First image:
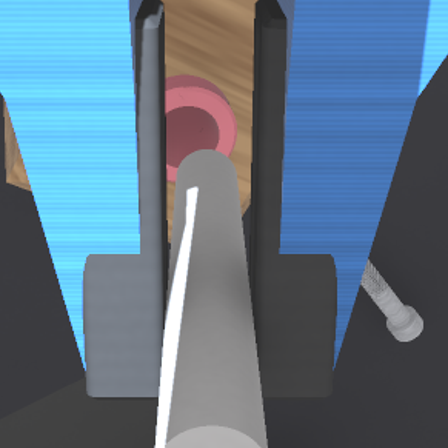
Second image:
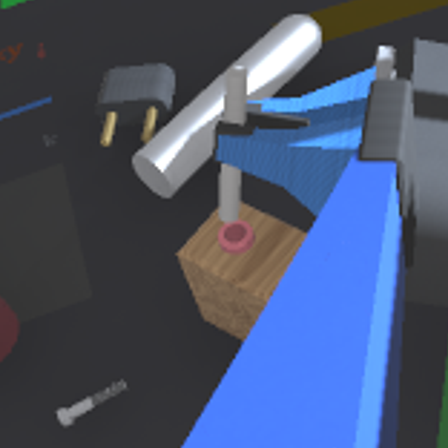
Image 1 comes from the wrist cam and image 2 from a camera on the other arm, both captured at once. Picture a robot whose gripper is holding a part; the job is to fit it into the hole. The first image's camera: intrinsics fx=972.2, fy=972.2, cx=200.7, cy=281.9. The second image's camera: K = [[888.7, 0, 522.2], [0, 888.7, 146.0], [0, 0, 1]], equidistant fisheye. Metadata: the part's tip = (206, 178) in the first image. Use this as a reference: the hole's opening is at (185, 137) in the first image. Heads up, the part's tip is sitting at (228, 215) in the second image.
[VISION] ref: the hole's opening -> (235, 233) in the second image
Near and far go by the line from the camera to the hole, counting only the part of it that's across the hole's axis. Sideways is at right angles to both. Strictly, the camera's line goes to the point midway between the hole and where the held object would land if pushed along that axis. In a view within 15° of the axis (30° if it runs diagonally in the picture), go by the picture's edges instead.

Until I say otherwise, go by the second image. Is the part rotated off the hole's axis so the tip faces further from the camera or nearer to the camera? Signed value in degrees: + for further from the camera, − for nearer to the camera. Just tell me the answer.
-5
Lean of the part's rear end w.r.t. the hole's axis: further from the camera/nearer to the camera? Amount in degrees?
Further, 5°
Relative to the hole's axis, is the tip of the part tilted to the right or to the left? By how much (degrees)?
Left, 15°
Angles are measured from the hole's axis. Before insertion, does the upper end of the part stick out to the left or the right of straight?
right
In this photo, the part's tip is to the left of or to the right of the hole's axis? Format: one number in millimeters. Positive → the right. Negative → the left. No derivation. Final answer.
-0.3
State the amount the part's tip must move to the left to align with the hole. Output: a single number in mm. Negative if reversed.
-0.3
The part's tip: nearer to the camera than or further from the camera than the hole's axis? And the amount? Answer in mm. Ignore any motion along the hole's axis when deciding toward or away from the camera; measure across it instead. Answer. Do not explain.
Nearer, 0.6 mm
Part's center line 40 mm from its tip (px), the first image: (209, 358)
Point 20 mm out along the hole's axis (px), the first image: (219, 231)
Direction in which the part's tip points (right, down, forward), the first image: [0.00, -0.40, 0.92]
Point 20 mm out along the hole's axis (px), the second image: (222, 192)
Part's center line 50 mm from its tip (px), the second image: (236, 82)
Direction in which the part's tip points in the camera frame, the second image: [-0.24, 0.80, 0.56]
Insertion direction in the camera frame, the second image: [-0.05, 0.70, 0.72]
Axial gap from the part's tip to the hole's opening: 9.5 mm
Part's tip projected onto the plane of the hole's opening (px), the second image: (234, 234)
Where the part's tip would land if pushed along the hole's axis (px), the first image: (191, 137)
